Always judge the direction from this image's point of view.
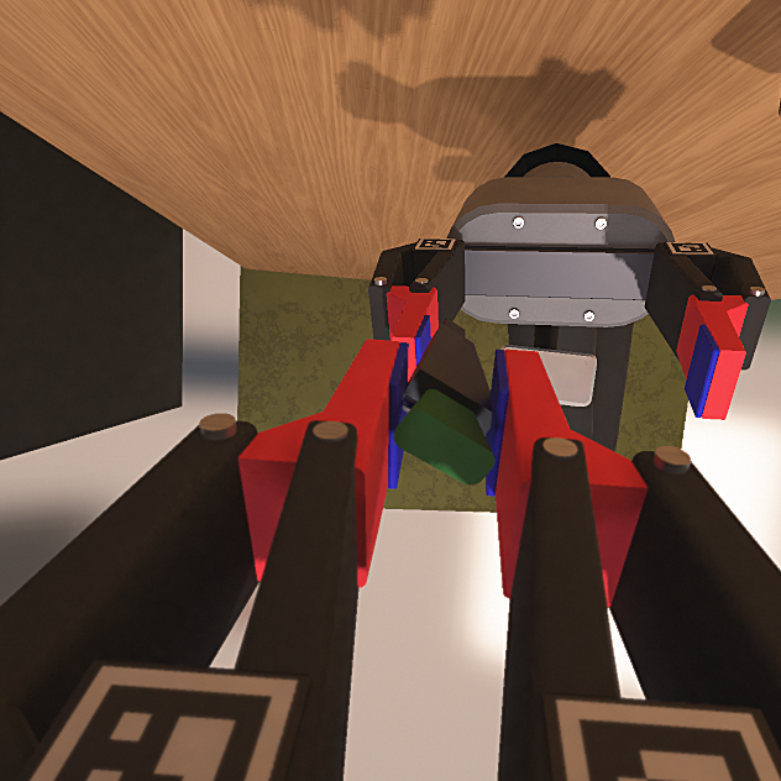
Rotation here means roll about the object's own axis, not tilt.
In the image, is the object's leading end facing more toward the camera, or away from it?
away

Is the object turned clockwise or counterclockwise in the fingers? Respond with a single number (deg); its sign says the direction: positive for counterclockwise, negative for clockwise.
-29

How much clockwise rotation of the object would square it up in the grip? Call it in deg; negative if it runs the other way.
-29
